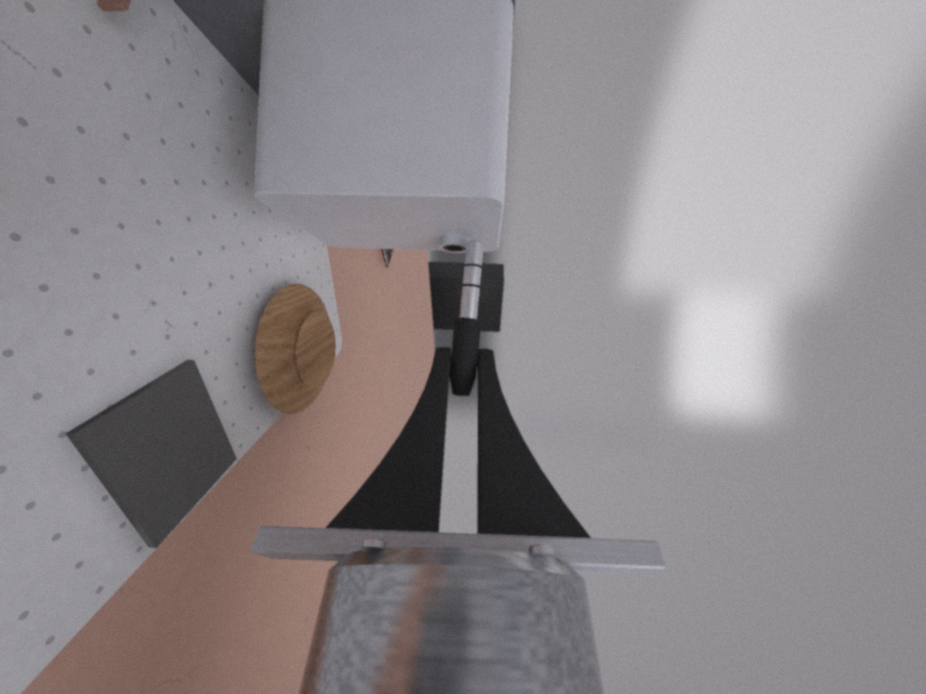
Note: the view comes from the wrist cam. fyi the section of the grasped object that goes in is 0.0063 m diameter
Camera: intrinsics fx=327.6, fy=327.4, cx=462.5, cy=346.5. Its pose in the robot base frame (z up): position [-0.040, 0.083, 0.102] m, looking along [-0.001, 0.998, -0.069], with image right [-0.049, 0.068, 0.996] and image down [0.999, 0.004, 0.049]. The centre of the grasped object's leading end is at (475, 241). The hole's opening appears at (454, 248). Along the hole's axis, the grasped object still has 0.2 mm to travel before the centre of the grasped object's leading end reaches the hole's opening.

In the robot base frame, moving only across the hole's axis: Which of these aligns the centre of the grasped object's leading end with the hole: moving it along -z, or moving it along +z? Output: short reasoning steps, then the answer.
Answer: Move right ≈ -8.0 mm, along [0.00, 0.08, 1.00]
Move to the far side ≈ 10.3 mm, along [0.00, 1.00, -0.08]
z: -8.0 × 1.0 + 10.3 × -0.08 = -8.8 mm
Answer: -z
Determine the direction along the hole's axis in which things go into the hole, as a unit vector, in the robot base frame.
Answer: [-1.00, 0.00, 0.00]
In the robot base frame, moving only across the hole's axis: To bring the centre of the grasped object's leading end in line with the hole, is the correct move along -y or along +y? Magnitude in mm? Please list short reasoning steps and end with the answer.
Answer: Move right ≈ -8.0 mm, along [0.00, 0.08, 1.00]
Move to the far side ≈ 10.3 mm, along [0.00, 1.00, -0.08]
y: -8.0 × 0.08 + 10.3 × 1.0 = 9.7 mm
Answer: +y, 9.7 mm
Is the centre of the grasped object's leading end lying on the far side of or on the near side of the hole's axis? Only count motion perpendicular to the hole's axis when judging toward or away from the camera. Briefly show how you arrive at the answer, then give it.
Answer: Tip at (475, 241), hole at (454, 248)
Gap along the axis ≈ 0.2 mm
Pushed straight in, it lands at (475, 241)
Its miss has a component of 8.2 px to the near side
Scale that way ≈ 0.8 px/mm
Offset = 8.2 / 0.8 = 10.2 mm
Answer: near side
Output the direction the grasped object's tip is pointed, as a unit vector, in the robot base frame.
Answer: [-1.00, 0.00, 0.04]
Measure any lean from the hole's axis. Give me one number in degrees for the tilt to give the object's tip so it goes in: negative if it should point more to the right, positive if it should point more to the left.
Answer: +3°
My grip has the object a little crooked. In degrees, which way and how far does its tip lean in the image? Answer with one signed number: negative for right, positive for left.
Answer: -3°
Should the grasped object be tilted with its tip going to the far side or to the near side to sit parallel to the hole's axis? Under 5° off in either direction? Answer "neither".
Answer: neither
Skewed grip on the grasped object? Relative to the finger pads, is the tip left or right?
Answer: right
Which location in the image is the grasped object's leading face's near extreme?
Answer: (475, 239)
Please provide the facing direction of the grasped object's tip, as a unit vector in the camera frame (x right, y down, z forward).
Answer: [0.09, -1.00, 0.00]
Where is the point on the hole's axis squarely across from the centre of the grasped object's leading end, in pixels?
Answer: (454, 248)
